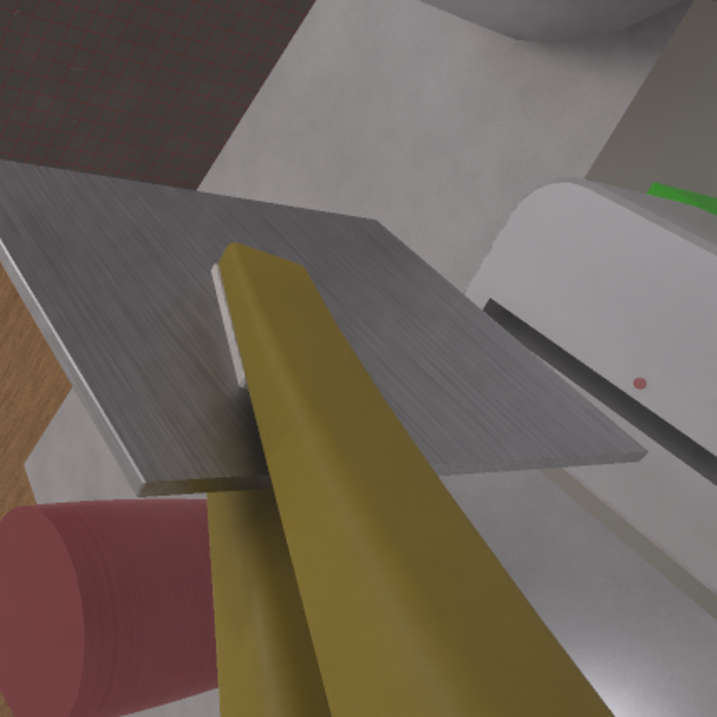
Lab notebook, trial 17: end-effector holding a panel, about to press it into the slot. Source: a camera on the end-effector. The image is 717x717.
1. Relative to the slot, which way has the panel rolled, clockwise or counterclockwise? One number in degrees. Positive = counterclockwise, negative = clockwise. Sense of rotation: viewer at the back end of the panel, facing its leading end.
-4

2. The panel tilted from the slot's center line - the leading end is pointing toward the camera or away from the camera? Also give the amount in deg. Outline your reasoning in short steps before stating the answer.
Leading end at [489, 323]
50 mm back along its center line: [273, 307]
If it were straight, that would be at [273, 307]
The difference has a component of 0.0 px toward the camera
At about 4.94 px/mm, that's 0.0 / 4.94 = 0.0 mm
Its back end leans asin(0.0 / 50) = 0° that way
Answer: 0°

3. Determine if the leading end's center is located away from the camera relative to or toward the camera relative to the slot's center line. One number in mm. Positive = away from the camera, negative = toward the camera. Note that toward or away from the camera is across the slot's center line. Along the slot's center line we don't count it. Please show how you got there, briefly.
Leading end at [489, 323], slot at [624, 405]
Gap along the axis ≈ 24.8 mm
Pushed straight in, it lands at [570, 329]
Its miss has a component of 55.2 px away from the camera
Scale that way ≈ 5.55 px/mm
Offset = 55.2 / 5.55 = 9.9 mm
Answer: 9.9
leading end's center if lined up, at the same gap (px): [543, 405]
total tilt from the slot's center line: 0°
